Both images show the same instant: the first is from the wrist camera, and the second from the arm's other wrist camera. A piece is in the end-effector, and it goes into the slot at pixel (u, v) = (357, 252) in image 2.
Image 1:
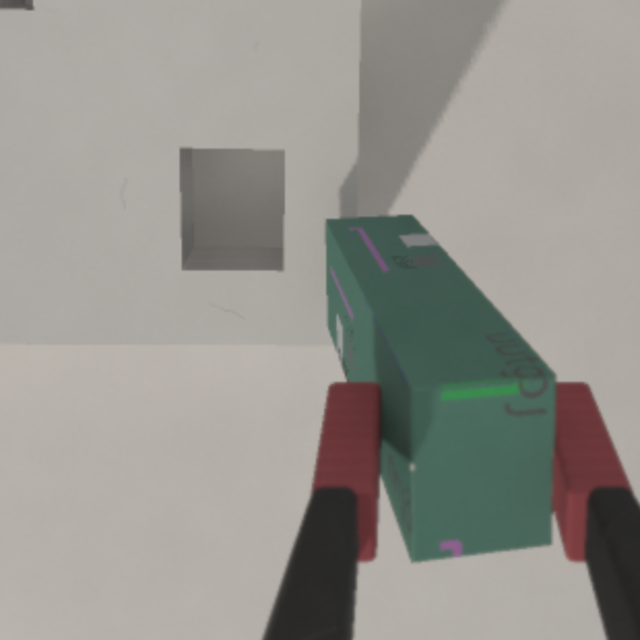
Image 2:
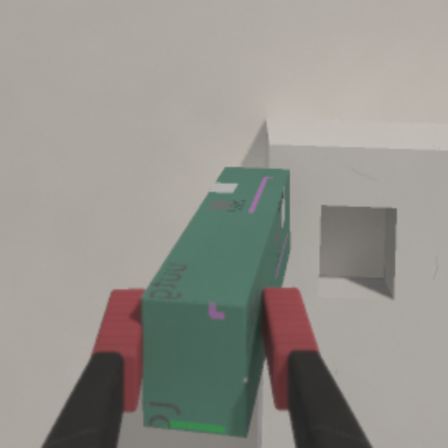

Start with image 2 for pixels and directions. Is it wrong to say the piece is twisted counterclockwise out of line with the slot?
No
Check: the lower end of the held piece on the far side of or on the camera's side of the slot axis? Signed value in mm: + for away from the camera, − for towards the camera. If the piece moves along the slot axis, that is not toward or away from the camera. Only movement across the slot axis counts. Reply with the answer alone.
-16.6
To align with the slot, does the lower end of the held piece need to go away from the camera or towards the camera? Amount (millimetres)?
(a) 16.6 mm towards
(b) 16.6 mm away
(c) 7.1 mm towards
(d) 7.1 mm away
b
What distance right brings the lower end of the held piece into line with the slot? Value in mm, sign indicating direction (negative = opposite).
21.1
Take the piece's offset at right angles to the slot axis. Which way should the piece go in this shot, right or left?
It should go right.
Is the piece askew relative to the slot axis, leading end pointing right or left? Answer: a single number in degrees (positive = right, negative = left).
8
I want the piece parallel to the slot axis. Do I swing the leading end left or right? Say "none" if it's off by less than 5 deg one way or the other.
Left
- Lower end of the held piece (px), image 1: (369, 269)
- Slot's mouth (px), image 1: (232, 210)
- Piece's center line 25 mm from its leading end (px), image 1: (396, 316)
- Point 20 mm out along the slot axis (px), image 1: (217, 244)
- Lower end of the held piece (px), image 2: (257, 208)
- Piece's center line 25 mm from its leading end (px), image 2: (242, 246)
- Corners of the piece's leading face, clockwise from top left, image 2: (225, 166), (290, 169), (290, 250), (226, 246)
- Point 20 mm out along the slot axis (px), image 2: (370, 284)
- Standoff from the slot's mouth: 1.6 mm
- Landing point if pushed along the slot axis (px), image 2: (257, 206)
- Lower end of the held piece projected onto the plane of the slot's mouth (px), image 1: (369, 267)
